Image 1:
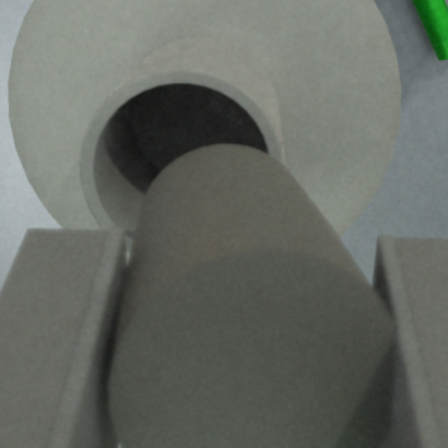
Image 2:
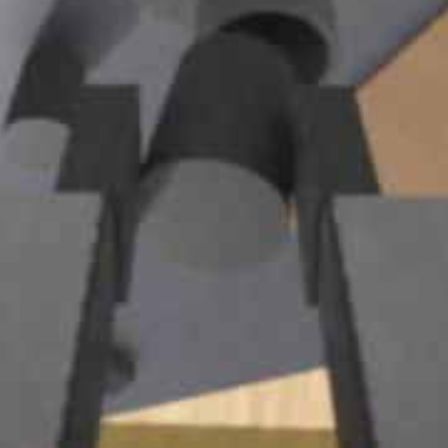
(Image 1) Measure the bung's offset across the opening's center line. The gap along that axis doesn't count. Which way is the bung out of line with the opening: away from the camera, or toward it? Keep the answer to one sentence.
It is out of line away from the camera.
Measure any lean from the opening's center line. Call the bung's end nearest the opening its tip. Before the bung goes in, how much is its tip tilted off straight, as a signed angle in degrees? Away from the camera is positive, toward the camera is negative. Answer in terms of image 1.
-2°
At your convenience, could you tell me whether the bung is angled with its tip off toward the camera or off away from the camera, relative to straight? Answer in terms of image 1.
Toward
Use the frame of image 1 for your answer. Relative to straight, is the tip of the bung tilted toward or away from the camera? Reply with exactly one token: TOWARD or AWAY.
TOWARD
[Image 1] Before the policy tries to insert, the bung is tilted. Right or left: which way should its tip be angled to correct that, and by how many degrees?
Right, 8 degrees
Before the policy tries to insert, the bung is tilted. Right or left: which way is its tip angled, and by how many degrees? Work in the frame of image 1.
Left, 8 degrees
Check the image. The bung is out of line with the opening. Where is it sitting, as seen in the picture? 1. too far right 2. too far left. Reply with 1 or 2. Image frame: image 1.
1
